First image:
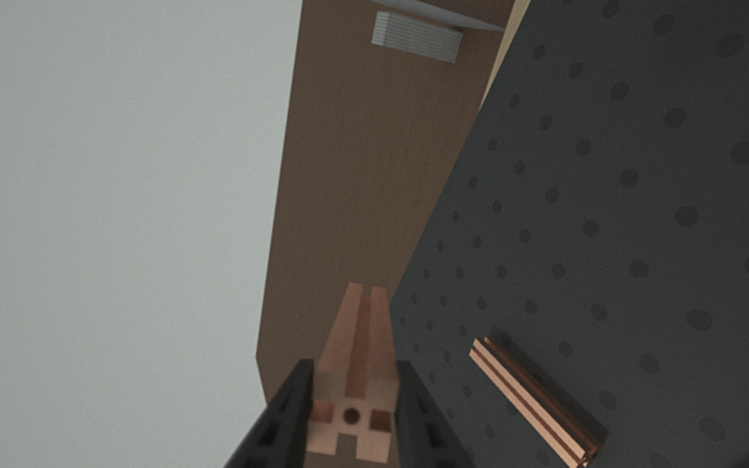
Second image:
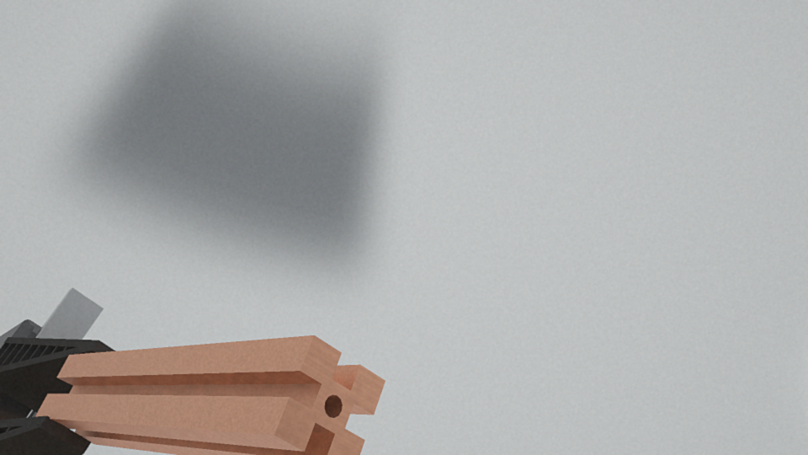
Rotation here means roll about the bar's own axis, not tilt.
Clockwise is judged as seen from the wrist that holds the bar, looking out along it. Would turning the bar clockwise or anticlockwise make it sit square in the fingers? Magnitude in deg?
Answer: anticlockwise, 7 degrees
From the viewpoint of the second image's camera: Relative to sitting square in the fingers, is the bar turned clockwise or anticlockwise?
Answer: anticlockwise
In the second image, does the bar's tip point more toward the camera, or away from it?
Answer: toward
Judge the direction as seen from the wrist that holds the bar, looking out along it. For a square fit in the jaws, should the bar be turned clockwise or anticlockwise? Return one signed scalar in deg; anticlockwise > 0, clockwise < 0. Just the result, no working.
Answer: 7
